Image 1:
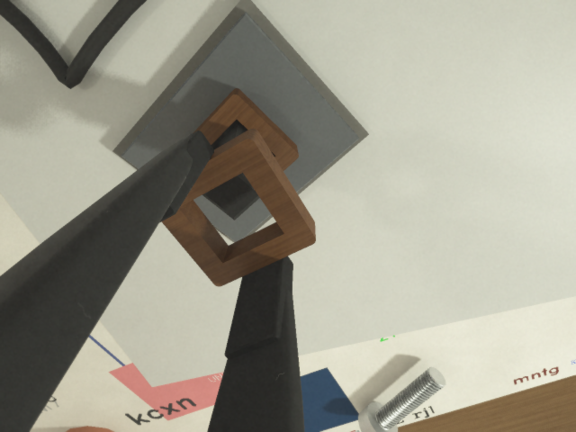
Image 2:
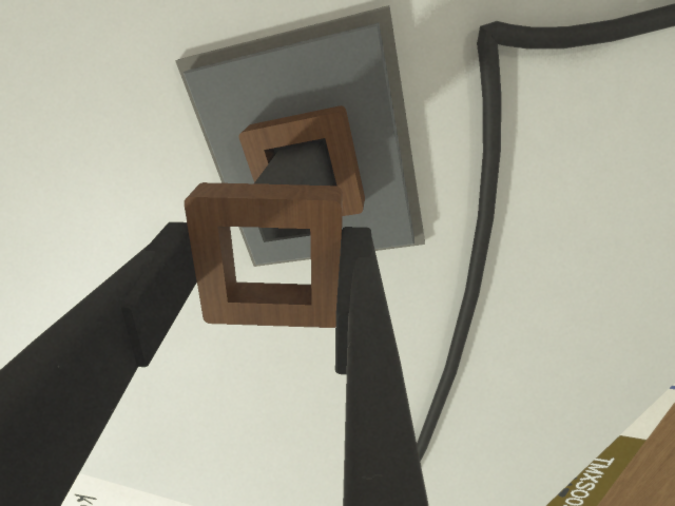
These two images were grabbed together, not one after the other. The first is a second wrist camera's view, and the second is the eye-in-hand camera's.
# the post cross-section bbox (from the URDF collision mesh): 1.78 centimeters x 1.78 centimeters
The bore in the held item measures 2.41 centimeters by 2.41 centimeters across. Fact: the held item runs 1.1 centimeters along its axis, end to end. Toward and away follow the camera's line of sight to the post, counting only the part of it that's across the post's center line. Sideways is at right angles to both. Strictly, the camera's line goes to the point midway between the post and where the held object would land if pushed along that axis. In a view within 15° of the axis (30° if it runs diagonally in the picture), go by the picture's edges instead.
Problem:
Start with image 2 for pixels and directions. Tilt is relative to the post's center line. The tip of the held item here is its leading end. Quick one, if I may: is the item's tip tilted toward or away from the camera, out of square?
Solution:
Away
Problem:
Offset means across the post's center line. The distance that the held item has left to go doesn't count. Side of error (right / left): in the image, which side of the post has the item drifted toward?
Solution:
Right
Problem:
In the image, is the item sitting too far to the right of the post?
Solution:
Yes
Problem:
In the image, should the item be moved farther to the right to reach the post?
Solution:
No
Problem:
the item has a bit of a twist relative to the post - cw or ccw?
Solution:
cw
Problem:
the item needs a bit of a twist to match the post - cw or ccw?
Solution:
ccw
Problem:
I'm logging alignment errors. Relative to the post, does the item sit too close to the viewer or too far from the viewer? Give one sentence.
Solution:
It sits too far from the viewer.
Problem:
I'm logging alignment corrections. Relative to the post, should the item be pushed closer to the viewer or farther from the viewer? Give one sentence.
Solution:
It should be pushed closer to the viewer.
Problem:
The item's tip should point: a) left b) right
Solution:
b
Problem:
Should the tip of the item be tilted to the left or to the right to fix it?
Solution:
The tip should be tilted to the right.
